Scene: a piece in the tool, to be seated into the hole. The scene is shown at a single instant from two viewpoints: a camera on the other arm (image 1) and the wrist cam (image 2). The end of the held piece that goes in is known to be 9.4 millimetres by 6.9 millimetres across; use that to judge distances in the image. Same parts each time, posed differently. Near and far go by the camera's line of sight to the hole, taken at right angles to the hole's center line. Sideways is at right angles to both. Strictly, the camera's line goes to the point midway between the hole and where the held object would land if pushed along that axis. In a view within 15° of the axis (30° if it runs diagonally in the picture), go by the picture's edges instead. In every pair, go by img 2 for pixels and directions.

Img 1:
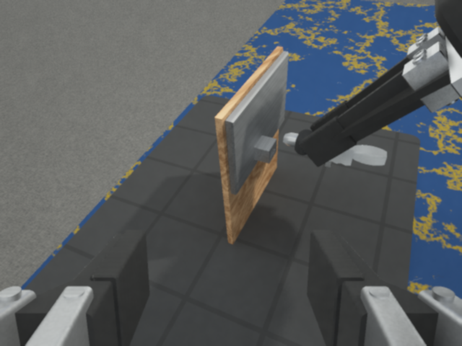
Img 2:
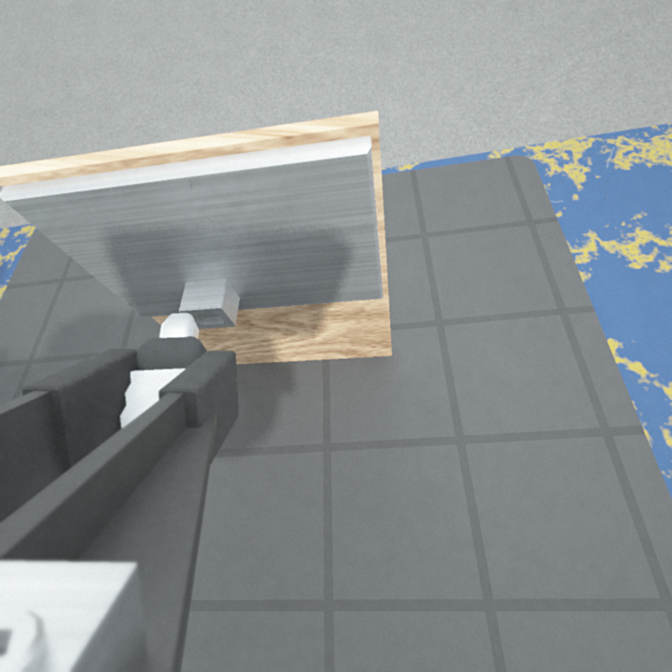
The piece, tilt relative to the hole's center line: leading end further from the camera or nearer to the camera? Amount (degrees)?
2.1° further
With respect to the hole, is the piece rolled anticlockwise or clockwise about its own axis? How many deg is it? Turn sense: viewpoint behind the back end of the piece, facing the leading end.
9.8° clockwise
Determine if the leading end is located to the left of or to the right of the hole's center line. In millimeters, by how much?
7.3 mm left
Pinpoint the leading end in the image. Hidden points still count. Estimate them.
[182, 317]
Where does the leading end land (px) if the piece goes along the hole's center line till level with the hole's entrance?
[187, 295]

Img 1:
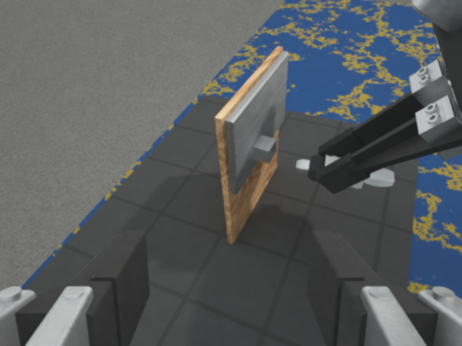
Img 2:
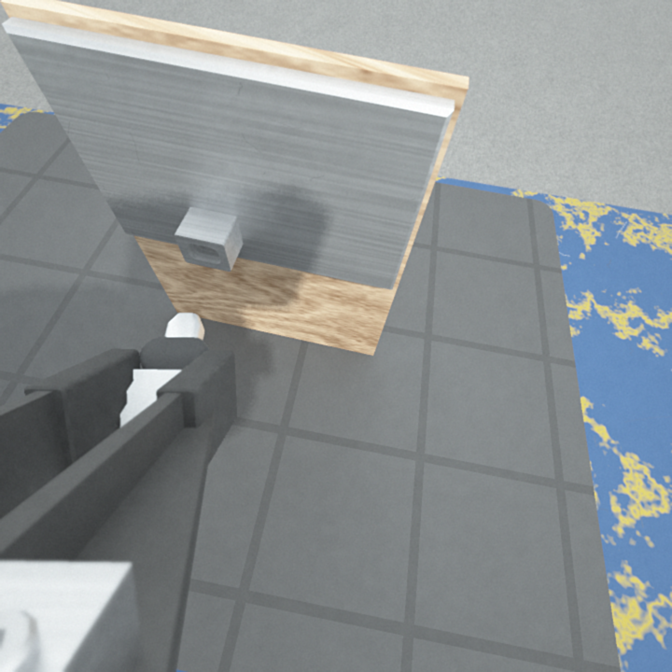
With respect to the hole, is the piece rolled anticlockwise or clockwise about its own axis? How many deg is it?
2.8° anticlockwise
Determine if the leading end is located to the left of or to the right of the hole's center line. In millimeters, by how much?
3.9 mm right
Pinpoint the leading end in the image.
[188, 317]
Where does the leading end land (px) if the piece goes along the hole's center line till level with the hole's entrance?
[211, 270]

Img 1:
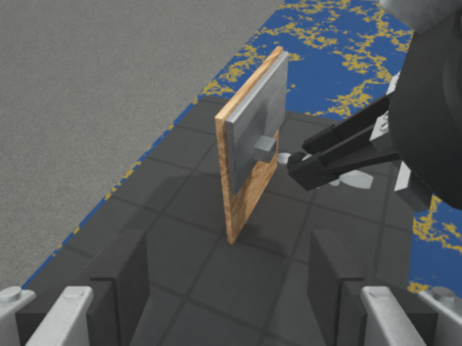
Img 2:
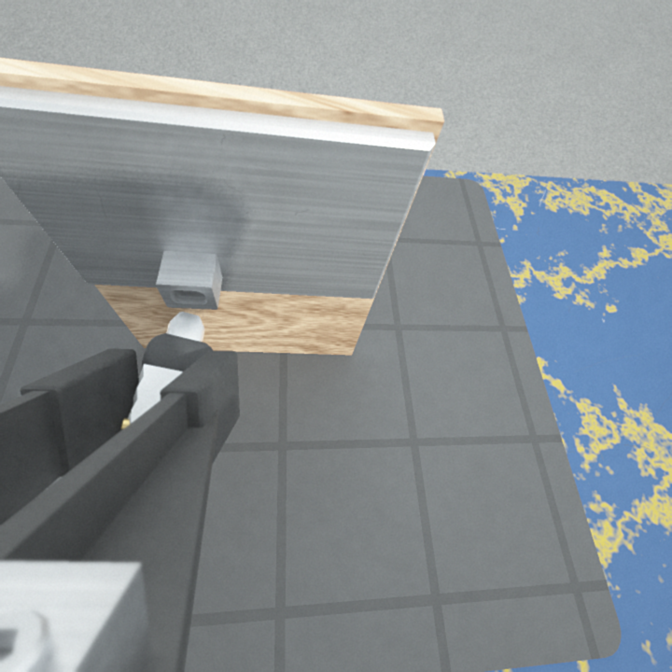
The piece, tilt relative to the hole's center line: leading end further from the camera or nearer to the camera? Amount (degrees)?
0.4° further
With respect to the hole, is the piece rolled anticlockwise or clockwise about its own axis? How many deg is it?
24.0° clockwise
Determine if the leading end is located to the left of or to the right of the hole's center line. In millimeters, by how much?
1.1 mm right
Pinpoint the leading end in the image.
[189, 317]
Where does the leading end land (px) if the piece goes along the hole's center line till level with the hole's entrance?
[191, 304]

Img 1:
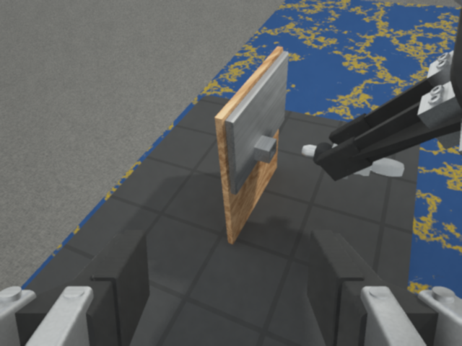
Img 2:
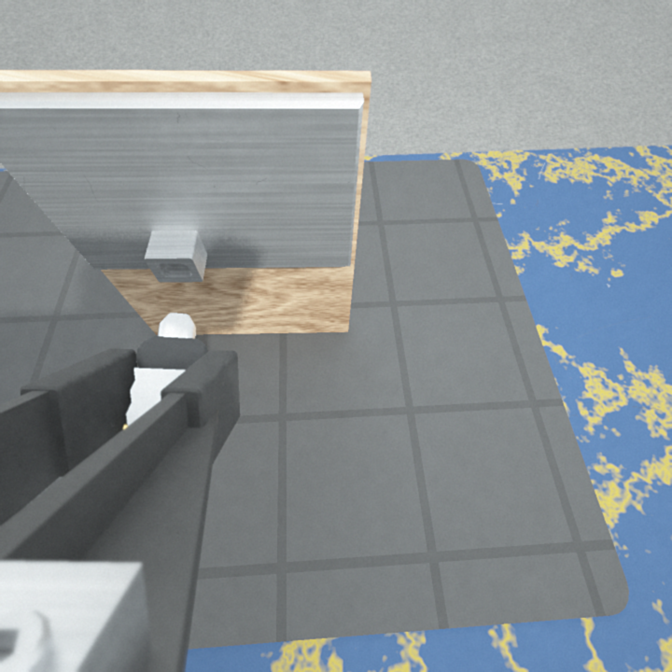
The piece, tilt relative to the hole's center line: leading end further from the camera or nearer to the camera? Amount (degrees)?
1.9° further
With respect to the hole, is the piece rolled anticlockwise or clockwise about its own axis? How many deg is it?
17.8° clockwise
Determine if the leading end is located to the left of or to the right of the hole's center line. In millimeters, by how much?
3.8 mm right
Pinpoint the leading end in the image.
[179, 317]
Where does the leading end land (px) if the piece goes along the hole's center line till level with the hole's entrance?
[189, 264]
